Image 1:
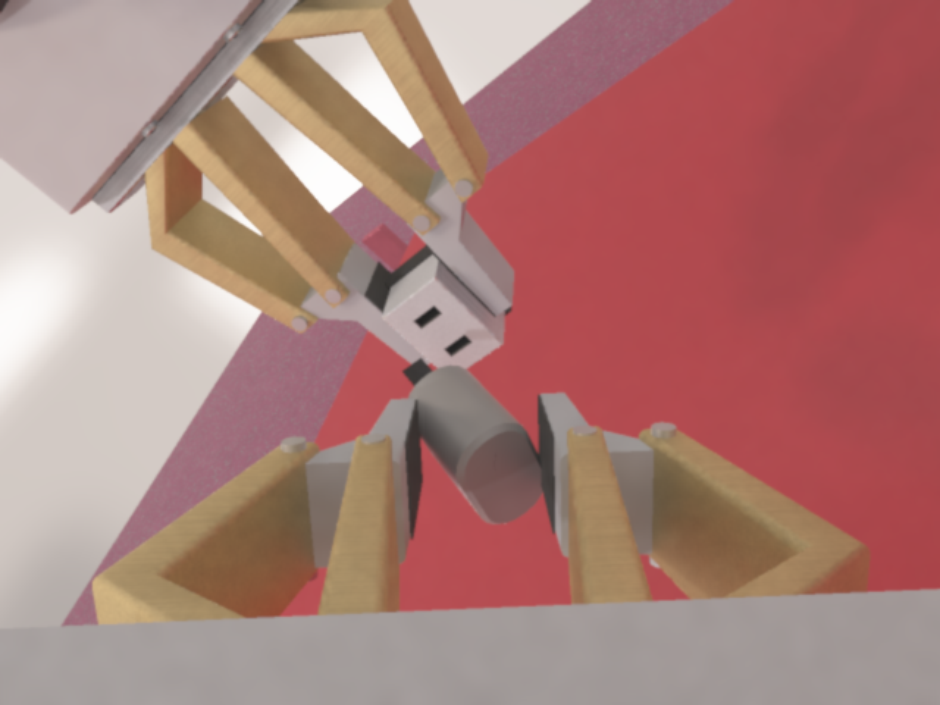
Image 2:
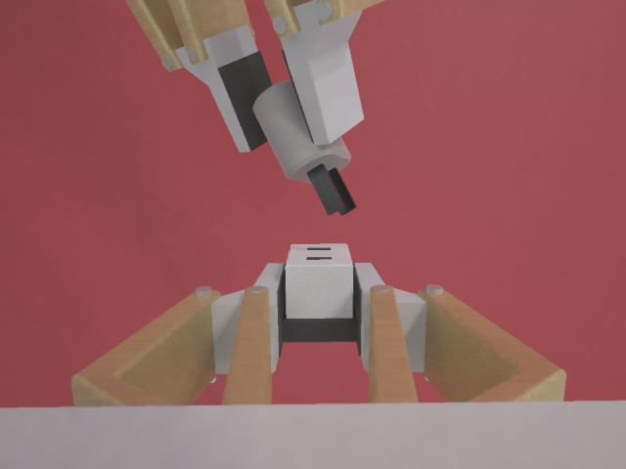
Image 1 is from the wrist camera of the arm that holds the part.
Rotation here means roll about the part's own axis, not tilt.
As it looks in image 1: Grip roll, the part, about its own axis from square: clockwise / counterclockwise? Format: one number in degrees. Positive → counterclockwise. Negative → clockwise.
+20.9
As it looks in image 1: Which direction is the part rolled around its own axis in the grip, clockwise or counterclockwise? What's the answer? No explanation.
counterclockwise
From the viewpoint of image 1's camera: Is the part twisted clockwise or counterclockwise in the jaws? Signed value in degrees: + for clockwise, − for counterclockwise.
-20.9
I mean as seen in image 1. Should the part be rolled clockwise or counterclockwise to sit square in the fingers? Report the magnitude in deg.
clockwise, 20.9°
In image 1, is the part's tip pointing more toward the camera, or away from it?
away
